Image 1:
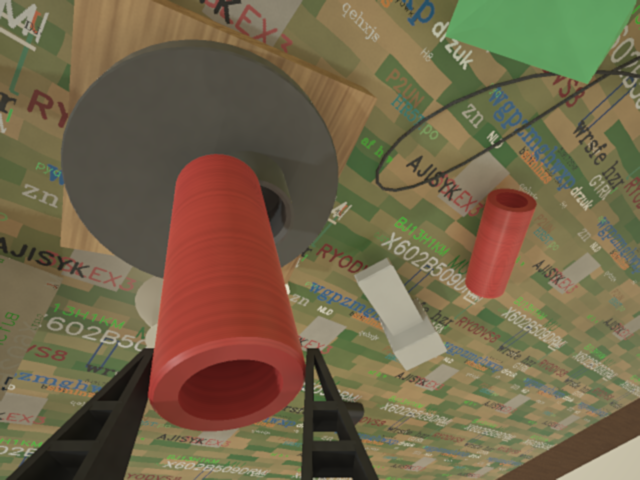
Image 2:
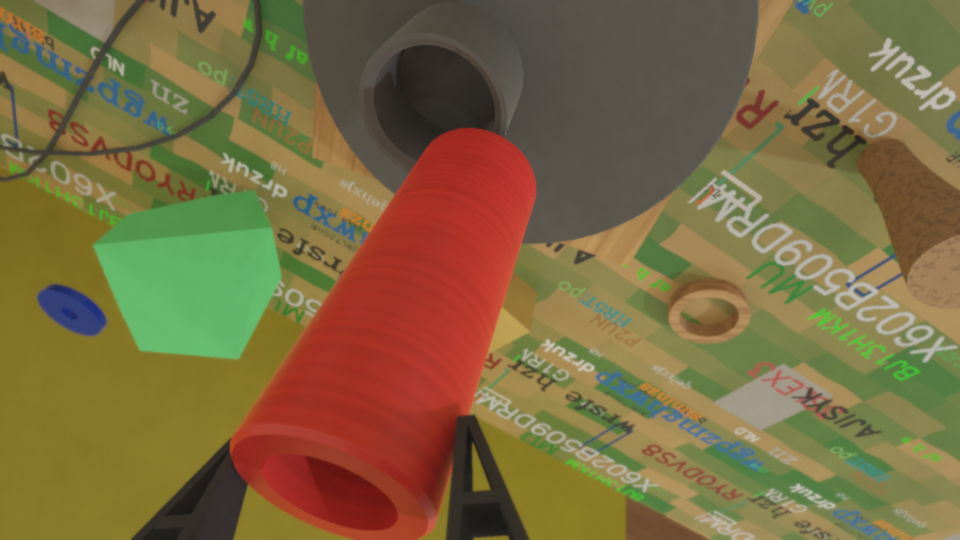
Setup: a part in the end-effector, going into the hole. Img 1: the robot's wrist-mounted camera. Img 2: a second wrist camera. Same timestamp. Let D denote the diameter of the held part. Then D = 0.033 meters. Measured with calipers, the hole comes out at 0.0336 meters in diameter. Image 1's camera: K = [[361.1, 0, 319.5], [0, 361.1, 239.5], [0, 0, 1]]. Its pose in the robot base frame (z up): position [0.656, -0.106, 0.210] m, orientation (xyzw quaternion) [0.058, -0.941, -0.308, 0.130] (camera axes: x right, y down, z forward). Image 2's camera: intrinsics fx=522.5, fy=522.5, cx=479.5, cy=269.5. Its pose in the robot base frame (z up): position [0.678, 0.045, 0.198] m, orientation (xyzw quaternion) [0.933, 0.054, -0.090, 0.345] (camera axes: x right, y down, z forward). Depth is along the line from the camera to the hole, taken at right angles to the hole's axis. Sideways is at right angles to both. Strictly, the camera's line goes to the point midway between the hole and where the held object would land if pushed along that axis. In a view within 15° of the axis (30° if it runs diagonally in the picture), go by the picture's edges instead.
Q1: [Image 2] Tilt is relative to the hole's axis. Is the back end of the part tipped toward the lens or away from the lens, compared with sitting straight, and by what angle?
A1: Away from the lens, 1.8°

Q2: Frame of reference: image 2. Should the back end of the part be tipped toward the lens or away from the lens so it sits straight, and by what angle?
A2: Toward the lens, 1.8°

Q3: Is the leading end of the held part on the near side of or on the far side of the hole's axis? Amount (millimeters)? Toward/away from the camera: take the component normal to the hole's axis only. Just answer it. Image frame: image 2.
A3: Far side, 8.9 mm

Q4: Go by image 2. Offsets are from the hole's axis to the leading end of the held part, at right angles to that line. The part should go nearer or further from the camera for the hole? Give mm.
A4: Nearer, 8.9 mm.

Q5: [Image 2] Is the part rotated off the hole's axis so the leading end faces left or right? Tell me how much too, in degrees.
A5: Right, 1.5°

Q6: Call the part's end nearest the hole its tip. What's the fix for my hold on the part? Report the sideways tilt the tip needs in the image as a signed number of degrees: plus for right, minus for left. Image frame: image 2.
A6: -1.5°
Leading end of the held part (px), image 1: (219, 192)
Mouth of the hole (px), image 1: (250, 219)
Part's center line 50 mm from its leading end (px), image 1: (224, 273)
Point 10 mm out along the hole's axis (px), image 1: (251, 232)
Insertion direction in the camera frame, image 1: [-0.21, -0.59, 0.78]
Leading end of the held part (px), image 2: (476, 184)
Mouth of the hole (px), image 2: (431, 113)
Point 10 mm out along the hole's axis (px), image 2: (420, 129)
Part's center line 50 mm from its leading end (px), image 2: (415, 312)
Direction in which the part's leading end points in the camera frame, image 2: [0.24, -0.64, 0.73]
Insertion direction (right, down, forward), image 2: [0.21, -0.63, 0.75]
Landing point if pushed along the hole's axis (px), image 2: (480, 173)
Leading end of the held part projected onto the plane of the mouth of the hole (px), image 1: (219, 185)

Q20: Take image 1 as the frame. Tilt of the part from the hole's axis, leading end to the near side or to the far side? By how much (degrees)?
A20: Far side, 0.8°
